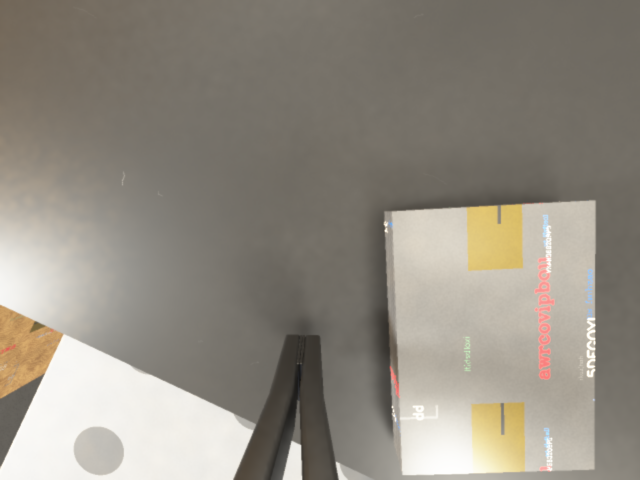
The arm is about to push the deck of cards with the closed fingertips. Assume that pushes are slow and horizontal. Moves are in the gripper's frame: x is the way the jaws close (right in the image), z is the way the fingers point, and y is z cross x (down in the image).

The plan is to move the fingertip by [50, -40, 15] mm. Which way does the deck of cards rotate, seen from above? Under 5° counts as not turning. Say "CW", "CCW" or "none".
CW

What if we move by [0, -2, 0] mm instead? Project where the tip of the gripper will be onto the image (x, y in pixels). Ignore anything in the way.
[303, 349]
